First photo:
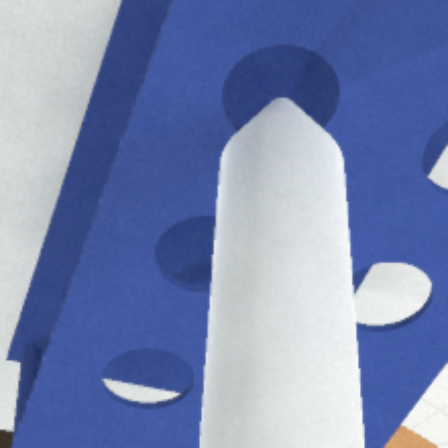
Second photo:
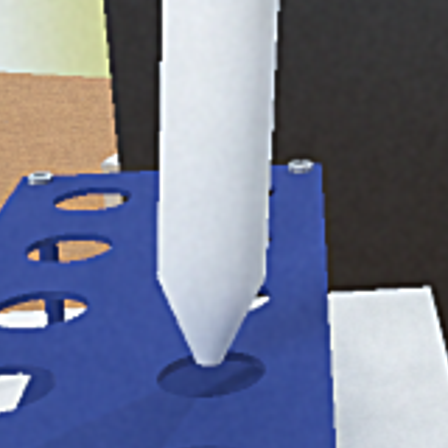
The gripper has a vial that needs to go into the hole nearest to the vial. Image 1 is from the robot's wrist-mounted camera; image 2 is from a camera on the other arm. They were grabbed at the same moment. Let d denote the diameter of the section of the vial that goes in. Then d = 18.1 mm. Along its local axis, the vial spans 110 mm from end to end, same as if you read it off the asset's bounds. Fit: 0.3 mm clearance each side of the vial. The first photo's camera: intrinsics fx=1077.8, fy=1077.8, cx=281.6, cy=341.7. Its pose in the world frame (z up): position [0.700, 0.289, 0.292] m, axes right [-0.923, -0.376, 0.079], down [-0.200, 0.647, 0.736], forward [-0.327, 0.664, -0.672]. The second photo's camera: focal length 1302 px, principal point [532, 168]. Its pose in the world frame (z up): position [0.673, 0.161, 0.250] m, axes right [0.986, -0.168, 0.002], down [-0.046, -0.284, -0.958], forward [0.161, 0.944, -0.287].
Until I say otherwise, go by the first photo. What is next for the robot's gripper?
Tilt the vial's tail end 4° right and 4° away from the camera, pivoting on its tip. Shift the vial 0.10 cm toward the camera. Then push it straight in.
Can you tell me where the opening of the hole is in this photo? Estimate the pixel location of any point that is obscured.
[281, 96]
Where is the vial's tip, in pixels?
[282, 110]
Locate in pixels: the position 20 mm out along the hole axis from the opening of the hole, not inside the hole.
[291, 177]
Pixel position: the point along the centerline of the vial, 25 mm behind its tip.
[282, 206]
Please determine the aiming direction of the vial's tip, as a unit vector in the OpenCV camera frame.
[0.00, -0.69, 0.72]
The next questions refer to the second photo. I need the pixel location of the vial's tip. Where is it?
[209, 359]
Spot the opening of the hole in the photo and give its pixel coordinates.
[211, 373]
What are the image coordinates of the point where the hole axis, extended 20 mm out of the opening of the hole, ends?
[203, 267]
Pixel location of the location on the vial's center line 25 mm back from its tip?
[213, 227]
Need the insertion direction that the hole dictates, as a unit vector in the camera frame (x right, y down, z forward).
[0.00, 0.96, 0.29]
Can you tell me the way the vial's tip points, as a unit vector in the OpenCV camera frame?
[-0.11, 0.95, 0.30]
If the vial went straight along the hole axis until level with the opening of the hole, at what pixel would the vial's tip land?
[209, 371]
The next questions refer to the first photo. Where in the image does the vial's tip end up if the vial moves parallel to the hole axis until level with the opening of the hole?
[280, 102]
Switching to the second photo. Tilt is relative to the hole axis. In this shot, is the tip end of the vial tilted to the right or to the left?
It's tilted to the left.
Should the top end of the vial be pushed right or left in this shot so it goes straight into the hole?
Left.
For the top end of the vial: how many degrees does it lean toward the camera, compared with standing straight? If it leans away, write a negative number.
+3°
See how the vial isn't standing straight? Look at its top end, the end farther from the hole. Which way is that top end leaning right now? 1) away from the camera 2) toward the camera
2
